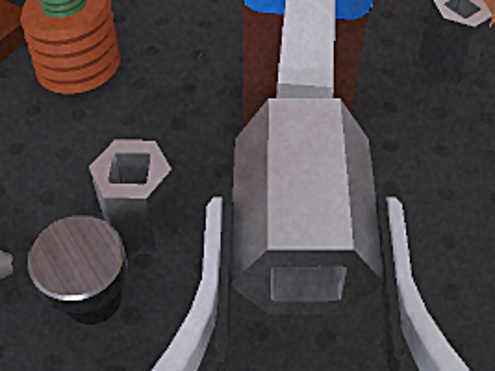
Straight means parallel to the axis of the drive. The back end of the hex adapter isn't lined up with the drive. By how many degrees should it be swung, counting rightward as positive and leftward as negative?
-4°
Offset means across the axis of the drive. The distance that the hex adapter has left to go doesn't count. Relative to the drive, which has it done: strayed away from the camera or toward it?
toward
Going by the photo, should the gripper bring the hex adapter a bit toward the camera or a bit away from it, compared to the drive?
A bit away from the camera, 4 mm.
